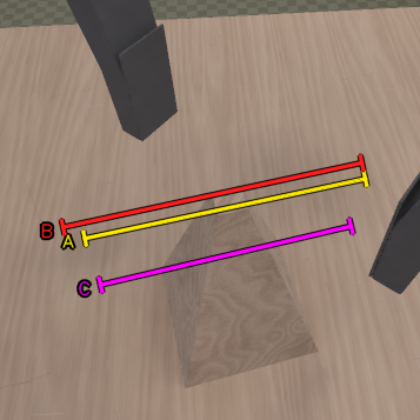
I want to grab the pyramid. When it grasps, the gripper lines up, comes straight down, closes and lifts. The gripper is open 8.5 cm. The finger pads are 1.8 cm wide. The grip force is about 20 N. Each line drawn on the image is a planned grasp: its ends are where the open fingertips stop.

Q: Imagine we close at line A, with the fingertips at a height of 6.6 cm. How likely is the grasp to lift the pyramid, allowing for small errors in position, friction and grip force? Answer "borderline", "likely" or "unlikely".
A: likely
